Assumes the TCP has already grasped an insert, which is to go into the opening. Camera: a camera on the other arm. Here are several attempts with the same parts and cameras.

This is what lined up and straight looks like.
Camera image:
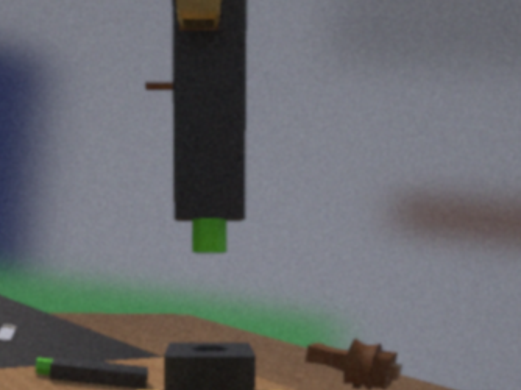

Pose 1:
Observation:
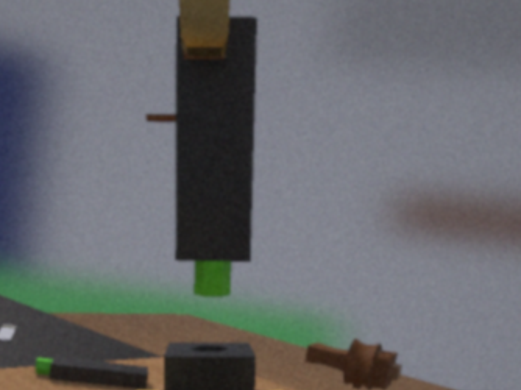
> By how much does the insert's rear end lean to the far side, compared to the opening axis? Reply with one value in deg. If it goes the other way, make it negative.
-2

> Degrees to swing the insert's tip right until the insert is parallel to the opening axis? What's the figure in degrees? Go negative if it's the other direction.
1

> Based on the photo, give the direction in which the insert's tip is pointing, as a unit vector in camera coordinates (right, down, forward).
[-0.01, 0.99, 0.15]

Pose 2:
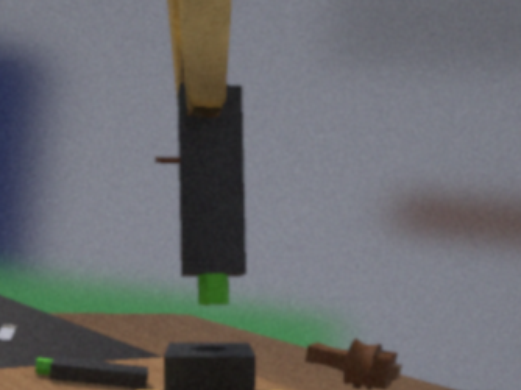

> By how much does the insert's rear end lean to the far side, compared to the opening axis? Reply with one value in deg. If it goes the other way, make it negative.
8

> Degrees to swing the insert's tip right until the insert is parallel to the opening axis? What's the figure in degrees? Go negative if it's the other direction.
-1

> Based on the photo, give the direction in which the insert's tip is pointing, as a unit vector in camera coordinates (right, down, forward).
[0.02, 1.00, -0.02]

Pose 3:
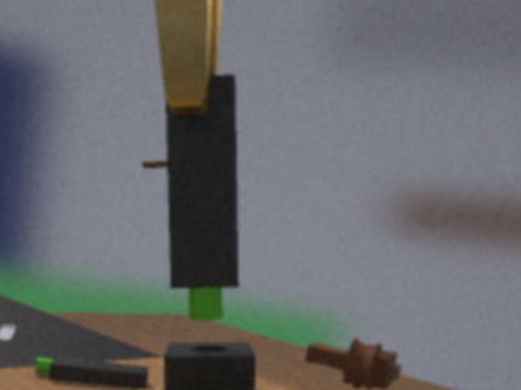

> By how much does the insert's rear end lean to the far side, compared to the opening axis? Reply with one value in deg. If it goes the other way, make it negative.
2

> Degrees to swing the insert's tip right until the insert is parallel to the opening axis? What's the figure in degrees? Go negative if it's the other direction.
-1

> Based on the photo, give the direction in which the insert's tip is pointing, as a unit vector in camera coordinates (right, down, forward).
[0.02, 1.00, 0.08]

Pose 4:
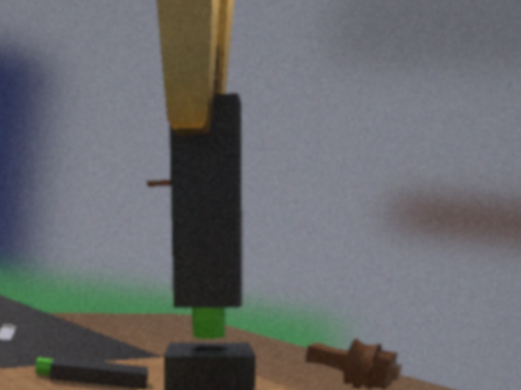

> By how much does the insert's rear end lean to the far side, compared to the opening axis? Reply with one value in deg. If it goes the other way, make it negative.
0

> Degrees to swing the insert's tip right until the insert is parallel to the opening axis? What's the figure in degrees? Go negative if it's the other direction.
-1

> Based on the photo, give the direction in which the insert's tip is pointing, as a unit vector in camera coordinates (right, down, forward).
[0.01, 0.99, 0.11]

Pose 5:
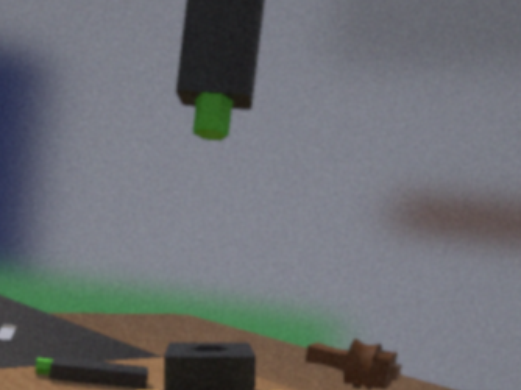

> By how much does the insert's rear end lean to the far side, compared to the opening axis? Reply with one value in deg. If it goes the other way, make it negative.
5

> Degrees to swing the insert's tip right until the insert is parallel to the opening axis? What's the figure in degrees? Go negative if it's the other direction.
7

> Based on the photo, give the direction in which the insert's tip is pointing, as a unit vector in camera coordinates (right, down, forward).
[-0.12, 0.99, 0.03]

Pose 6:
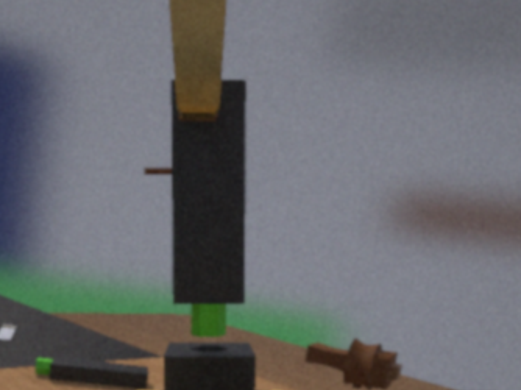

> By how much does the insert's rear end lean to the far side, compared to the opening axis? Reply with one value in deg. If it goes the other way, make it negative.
0

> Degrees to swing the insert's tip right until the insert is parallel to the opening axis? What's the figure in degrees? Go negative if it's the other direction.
0

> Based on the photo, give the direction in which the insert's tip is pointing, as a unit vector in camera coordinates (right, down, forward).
[0.00, 0.99, 0.11]

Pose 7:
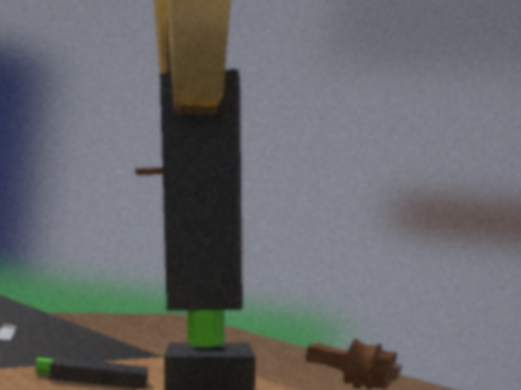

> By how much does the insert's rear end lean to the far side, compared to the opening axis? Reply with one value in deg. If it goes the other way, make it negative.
0

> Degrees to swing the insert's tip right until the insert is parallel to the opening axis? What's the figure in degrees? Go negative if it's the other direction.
-1

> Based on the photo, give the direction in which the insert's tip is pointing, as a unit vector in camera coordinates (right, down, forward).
[0.02, 0.99, 0.11]
